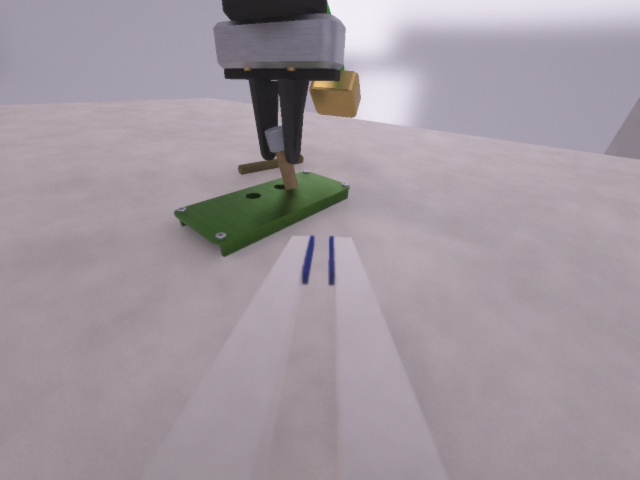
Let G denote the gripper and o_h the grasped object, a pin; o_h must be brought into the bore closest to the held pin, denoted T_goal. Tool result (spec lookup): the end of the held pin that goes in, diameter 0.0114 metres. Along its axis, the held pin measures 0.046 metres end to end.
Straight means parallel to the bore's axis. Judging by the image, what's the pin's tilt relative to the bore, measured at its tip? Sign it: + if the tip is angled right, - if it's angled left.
13.7°
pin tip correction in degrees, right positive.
-13.7
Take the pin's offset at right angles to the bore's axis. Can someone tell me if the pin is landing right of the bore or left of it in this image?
It's landing right of it.
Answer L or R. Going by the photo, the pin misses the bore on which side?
R
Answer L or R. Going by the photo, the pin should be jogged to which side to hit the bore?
L
